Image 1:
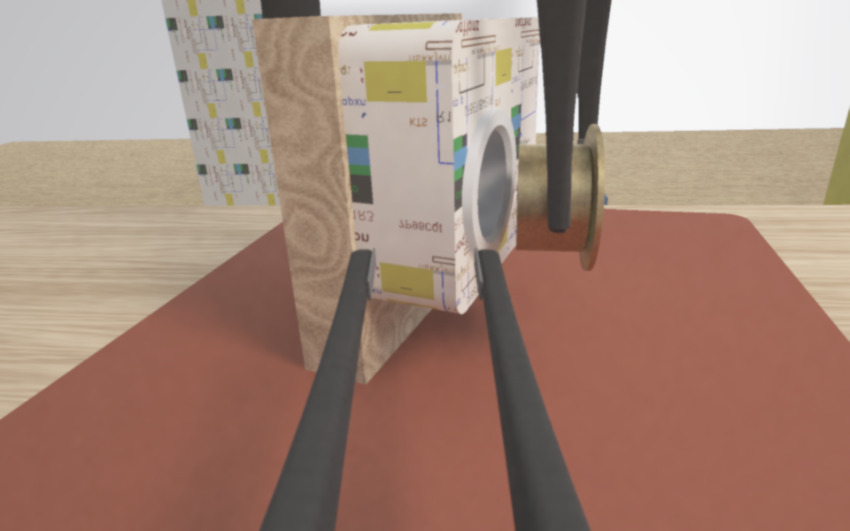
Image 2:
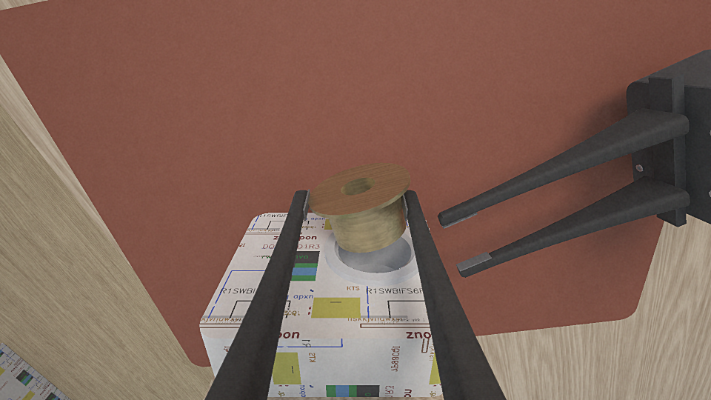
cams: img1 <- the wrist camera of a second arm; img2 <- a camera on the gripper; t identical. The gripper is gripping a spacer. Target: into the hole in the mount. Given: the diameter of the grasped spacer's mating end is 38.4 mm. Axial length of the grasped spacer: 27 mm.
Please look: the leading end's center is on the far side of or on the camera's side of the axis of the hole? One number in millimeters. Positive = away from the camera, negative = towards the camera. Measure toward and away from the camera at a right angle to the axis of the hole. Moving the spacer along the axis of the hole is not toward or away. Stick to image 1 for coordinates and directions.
3.4
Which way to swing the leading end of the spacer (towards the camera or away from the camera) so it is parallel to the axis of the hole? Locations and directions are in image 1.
away
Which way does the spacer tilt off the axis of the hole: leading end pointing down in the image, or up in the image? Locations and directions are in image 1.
down
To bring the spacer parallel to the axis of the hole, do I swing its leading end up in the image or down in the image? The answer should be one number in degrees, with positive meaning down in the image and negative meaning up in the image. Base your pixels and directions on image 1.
-4.2
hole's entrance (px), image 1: (496, 185)
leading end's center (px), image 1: (517, 198)
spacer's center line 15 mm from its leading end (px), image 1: (559, 198)
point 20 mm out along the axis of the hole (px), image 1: (551, 189)
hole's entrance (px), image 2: (374, 246)
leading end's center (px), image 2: (370, 229)
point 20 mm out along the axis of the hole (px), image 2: (375, 213)
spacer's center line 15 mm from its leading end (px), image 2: (363, 205)
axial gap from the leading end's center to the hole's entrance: 7.4 mm
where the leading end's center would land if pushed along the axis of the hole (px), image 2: (370, 240)
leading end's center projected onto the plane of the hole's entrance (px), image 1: (498, 196)
